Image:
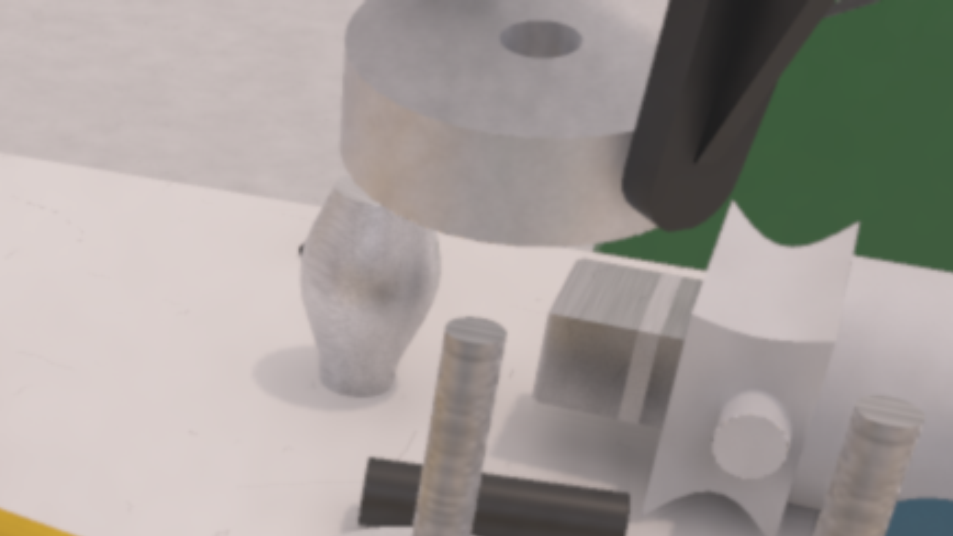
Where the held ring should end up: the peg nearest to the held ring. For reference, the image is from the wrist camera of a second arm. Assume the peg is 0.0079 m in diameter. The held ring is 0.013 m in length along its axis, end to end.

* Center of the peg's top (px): (476, 330)
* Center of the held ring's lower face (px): (526, 146)
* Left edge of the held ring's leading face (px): (341, 132)
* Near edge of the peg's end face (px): (473, 343)
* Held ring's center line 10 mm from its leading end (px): (537, 67)
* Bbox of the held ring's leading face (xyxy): [340, 58, 720, 248]
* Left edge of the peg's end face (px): (445, 326)
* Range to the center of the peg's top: 22.9 cm
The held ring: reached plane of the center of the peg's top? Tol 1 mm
No
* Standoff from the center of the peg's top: 25.6 mm
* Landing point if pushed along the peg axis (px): (491, 341)
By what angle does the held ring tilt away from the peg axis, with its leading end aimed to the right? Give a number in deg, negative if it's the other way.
2
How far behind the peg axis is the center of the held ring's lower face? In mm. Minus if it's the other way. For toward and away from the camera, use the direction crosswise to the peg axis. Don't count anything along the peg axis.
-2.8
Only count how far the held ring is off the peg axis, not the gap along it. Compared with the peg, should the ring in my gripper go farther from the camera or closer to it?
It should go farther from the camera.
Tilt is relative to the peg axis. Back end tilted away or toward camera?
toward
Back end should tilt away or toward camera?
away
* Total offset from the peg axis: 3.6 mm
